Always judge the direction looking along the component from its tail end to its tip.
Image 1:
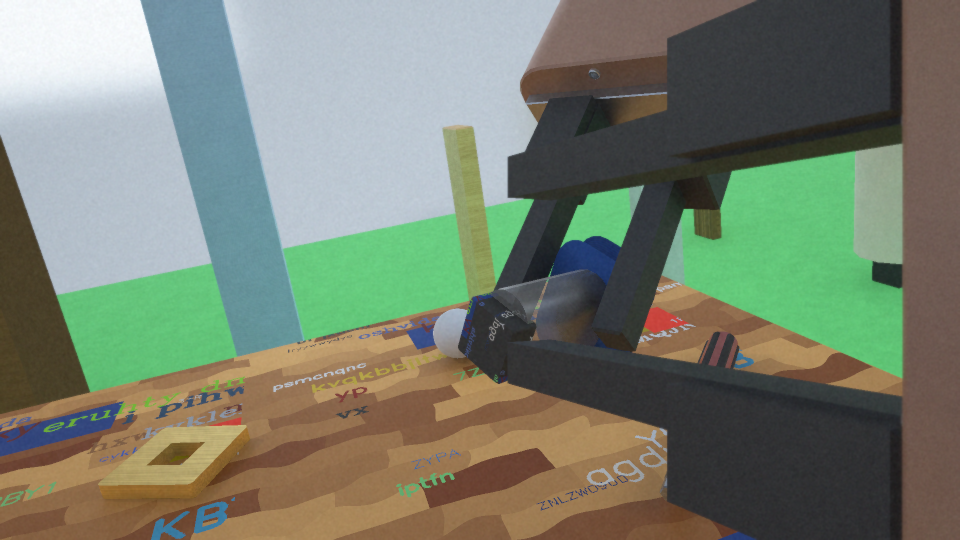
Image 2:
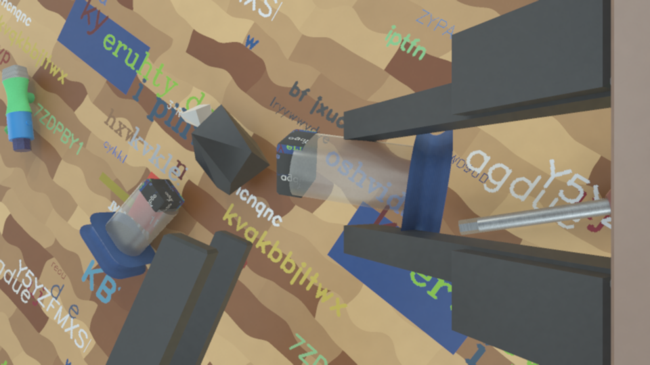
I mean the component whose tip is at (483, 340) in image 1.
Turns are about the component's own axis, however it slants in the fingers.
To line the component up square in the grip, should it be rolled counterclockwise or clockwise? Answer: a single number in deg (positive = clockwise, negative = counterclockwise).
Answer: 23
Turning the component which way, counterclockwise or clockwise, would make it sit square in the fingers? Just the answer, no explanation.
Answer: clockwise
